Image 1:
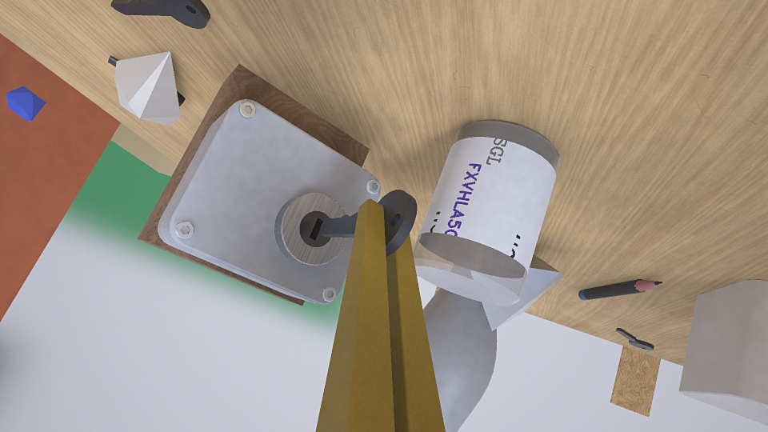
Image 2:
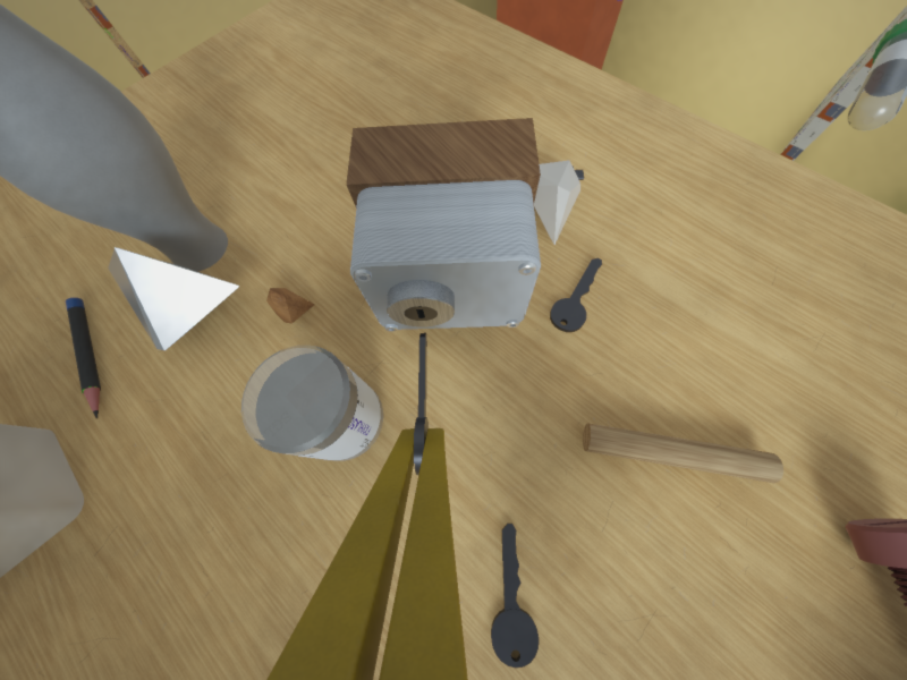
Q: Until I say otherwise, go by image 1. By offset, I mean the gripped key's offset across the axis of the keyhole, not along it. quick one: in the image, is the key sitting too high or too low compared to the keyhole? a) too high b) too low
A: a

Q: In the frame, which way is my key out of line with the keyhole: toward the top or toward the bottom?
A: top

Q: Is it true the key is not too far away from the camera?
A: Yes
